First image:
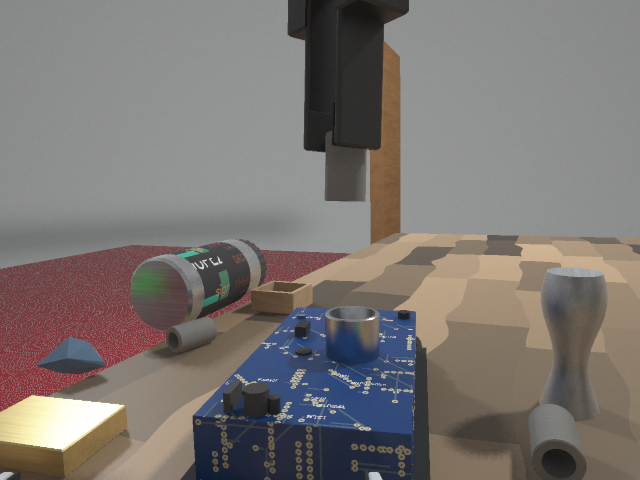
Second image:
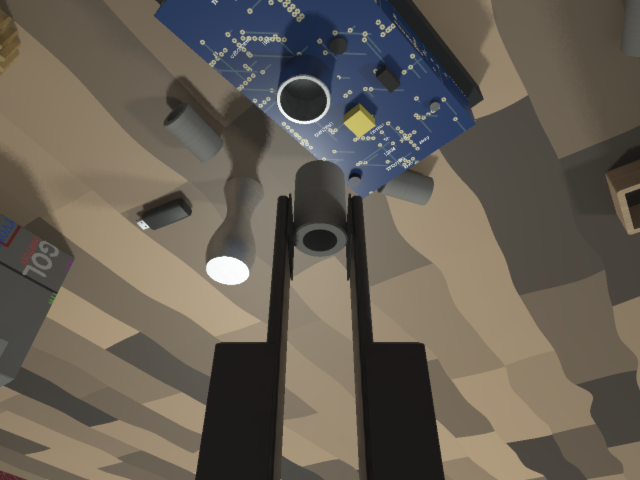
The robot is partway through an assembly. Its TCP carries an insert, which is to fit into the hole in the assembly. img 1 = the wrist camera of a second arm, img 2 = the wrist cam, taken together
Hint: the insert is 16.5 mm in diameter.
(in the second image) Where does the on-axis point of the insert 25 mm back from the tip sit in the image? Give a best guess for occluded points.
(319, 235)

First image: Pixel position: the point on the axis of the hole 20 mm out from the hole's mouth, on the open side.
(351, 263)

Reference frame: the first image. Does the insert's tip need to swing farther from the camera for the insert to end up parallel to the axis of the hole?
yes

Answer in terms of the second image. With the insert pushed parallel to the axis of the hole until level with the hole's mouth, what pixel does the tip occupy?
(323, 108)

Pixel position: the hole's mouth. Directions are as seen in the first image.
(351, 312)

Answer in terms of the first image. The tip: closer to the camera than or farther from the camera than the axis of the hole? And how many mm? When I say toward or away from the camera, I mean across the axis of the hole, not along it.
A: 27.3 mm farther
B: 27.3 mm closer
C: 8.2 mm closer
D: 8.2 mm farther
D

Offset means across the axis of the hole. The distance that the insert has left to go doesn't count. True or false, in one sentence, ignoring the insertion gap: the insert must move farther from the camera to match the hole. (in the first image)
False, it must not move farther from the camera.

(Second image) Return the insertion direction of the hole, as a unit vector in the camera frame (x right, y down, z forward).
[0.03, -0.72, 0.70]

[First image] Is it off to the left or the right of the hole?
left

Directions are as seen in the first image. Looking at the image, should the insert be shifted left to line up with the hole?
No

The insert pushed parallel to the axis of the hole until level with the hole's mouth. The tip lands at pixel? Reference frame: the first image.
(346, 307)

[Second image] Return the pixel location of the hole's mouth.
(303, 100)

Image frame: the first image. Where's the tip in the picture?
(344, 200)

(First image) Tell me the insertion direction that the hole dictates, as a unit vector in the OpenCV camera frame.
[0.02, 0.99, 0.13]

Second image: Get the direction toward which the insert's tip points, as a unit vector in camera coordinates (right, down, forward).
[0.00, -0.76, 0.65]

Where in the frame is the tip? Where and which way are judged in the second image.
(319, 179)

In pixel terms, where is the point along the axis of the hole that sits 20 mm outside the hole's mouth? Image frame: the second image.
(300, 129)

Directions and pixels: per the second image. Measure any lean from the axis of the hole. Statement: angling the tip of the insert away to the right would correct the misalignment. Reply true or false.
true
